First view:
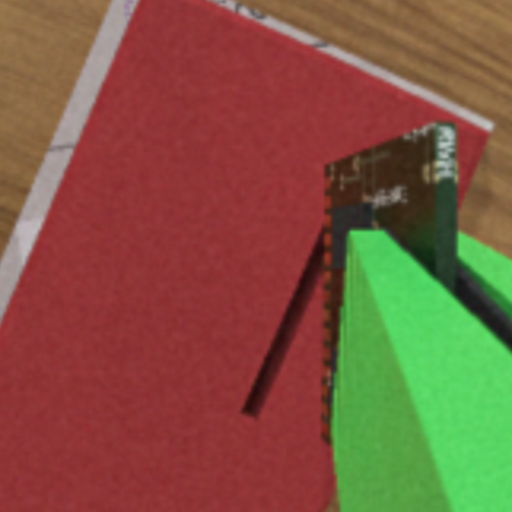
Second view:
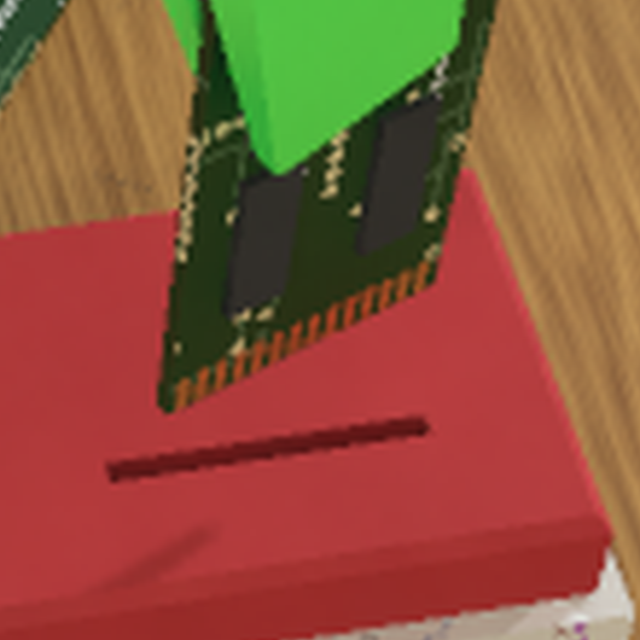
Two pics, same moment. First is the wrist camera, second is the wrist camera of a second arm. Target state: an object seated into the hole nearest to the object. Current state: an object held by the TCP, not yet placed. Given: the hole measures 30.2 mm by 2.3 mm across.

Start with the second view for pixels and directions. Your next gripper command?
Swing the object's tail end 4° toward the camera, pivoting on its tip. Twist it 23° clockwise, as seen from its tail end. Move the object 1.1 mm left and 0.5 mm toward the camera. Then push it straight in.
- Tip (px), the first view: (330, 302)
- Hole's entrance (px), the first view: (300, 301)
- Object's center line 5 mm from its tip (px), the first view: (339, 304)
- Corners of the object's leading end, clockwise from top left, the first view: (323, 165), (337, 165), (334, 438), (320, 438)
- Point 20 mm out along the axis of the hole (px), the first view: (339, 319)
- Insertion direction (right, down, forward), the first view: [0.01, -0.11, 0.99]
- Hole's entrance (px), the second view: (269, 448)
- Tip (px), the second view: (297, 345)
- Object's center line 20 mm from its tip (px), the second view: (327, 171)
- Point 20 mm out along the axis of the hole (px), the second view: (290, 300)
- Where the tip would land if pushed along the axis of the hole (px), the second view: (282, 445)
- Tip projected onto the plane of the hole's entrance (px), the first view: (303, 291)
